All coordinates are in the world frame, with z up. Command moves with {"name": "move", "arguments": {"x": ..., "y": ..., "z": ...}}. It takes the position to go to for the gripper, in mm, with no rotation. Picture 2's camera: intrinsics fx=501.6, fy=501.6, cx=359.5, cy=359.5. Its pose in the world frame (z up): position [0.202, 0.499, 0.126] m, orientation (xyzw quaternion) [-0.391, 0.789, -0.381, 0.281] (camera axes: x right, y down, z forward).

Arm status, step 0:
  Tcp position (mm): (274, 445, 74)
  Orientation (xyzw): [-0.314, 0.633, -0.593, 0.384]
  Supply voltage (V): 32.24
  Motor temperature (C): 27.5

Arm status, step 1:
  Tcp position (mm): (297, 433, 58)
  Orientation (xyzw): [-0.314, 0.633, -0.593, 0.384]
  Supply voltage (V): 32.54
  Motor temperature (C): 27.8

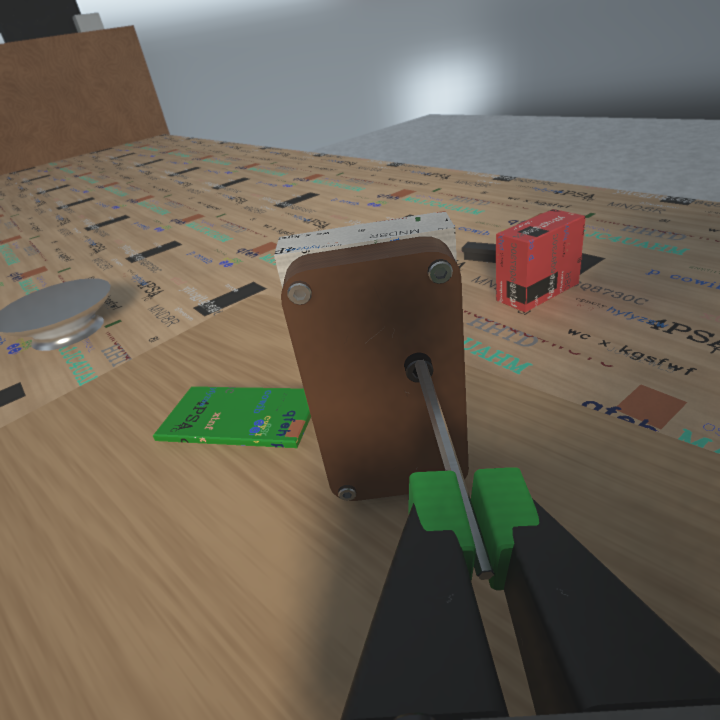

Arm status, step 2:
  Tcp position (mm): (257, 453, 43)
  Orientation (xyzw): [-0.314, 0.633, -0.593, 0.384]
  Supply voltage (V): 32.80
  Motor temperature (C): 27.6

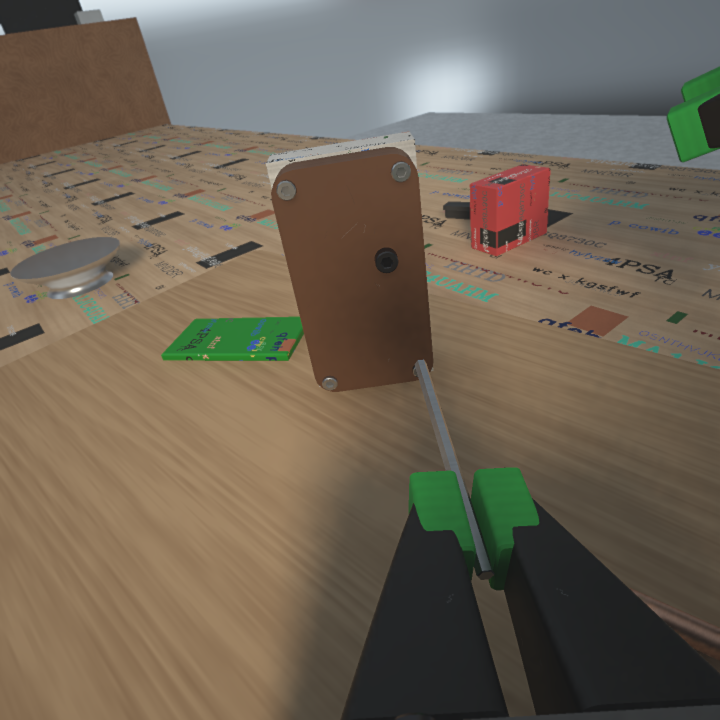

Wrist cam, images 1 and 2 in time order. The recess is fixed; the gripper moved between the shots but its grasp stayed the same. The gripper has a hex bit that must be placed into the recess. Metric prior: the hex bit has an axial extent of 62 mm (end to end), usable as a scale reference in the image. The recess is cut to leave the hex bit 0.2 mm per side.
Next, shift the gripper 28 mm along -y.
{"name": "move", "arguments": {"x": 257, "y": 425, "z": 43}}
